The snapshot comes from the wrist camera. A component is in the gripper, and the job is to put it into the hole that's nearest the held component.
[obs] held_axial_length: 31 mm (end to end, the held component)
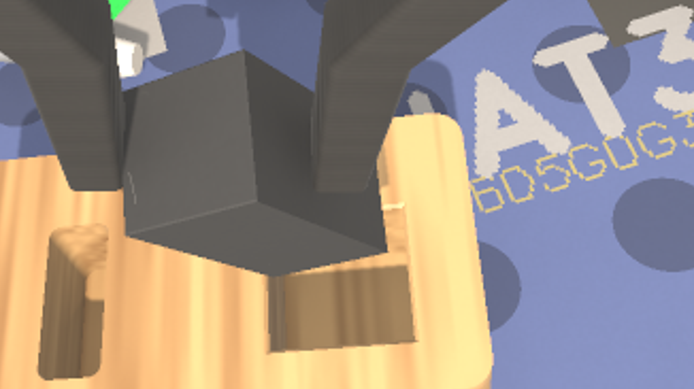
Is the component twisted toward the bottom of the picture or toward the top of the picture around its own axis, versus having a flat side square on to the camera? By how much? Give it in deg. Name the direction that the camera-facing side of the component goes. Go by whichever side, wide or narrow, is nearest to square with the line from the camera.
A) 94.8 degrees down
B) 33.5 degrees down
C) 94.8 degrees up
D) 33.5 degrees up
D
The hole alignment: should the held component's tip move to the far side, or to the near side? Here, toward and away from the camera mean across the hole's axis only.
near side
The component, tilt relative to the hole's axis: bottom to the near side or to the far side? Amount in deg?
far side, 6.5 degrees
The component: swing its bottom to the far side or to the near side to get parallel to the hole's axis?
near side
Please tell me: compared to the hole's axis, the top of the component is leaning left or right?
left
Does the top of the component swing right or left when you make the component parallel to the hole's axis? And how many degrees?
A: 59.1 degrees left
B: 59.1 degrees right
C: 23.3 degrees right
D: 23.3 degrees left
C
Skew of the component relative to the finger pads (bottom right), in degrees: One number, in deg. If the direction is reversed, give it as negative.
33.1
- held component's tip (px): x=322, y=203
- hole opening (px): x=336, y=276
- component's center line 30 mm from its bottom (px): x=189, y=146
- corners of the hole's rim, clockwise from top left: x=265, y=219, x=401, y=206, x=414, y=339, x=268, y=350
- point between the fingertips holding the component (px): x=218, y=156
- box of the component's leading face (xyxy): [263, 128, 388, 277]
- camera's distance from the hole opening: 14.1 cm
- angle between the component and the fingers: 37.5 degrees
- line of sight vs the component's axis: 30.6 degrees
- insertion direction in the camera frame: [0.19, 0.47, 0.86]
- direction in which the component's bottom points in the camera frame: [0.53, 0.23, 0.82]
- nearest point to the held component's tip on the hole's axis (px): x=324, y=234
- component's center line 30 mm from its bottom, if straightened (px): x=287, y=77
